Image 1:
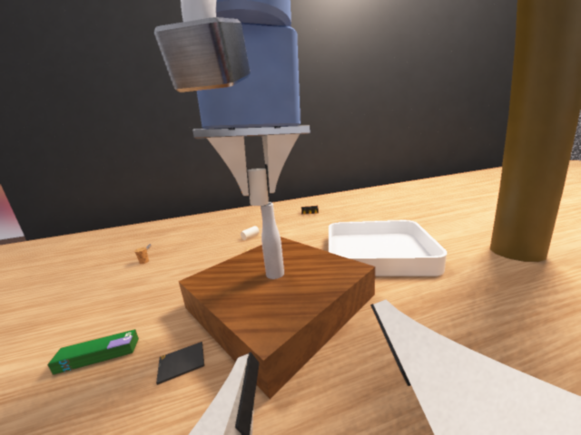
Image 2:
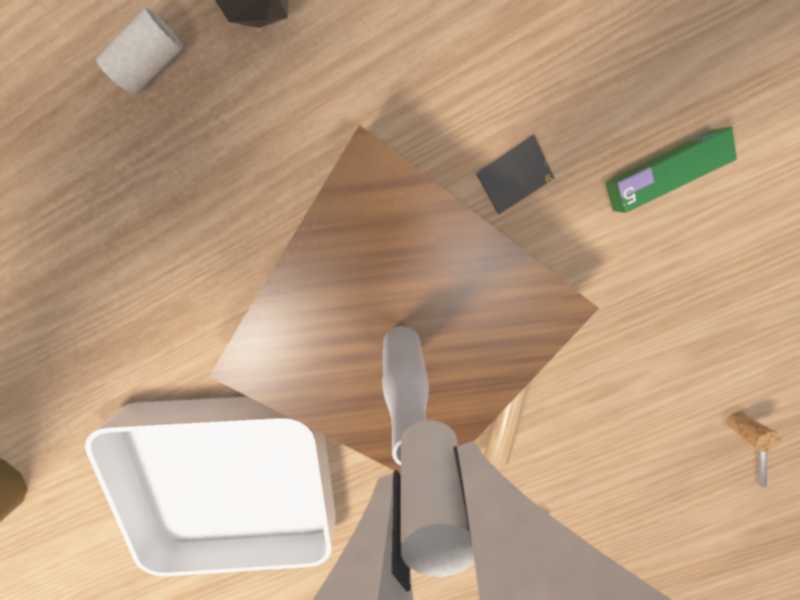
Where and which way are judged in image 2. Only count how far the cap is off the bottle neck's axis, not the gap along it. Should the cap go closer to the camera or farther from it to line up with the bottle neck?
Farther
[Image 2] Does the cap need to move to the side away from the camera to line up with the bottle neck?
Yes
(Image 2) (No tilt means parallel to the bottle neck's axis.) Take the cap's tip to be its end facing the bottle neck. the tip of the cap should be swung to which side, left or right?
left
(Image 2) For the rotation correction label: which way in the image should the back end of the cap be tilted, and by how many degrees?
Right, 2°
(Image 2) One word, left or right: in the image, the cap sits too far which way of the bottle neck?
right
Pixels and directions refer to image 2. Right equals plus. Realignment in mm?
-5.1 mm
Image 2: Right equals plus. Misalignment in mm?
5.1 mm
